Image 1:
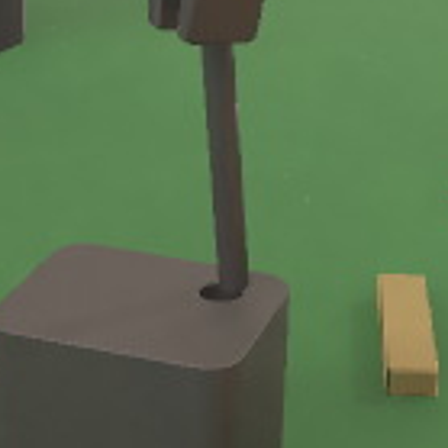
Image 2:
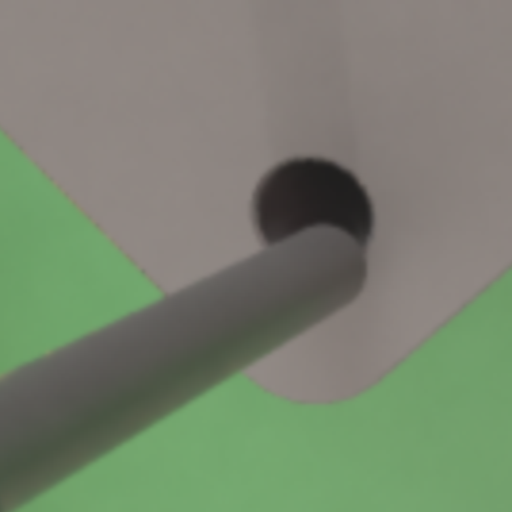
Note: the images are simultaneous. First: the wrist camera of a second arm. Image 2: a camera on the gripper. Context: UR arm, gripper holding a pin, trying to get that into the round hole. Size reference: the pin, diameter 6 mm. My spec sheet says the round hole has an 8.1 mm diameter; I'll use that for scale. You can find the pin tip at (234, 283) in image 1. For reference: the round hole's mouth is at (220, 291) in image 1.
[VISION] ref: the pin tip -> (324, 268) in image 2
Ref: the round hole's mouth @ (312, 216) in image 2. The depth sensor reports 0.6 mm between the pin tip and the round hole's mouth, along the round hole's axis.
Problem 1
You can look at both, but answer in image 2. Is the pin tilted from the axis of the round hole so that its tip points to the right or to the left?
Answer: right
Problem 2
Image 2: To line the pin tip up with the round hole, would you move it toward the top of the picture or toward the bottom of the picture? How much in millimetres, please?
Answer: up, 4 mm
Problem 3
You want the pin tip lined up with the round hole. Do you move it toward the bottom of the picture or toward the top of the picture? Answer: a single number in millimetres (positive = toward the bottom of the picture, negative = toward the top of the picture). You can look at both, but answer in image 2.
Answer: -4
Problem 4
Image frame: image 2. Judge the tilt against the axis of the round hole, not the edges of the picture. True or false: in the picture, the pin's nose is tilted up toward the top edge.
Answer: False
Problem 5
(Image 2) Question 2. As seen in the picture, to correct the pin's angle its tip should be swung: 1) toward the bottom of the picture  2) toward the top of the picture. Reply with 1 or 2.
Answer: 2
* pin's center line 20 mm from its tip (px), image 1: (227, 193)
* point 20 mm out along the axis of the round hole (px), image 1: (224, 195)
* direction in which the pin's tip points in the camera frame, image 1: [0.05, 0.90, 0.43]
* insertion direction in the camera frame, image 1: [-0.04, 0.95, 0.32]
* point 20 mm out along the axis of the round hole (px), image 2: (208, 322)
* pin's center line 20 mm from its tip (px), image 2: (202, 335)
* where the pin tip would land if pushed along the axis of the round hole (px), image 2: (327, 265)
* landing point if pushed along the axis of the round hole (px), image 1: (234, 286)
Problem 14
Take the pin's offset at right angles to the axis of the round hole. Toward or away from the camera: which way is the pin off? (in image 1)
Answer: Away from the camera
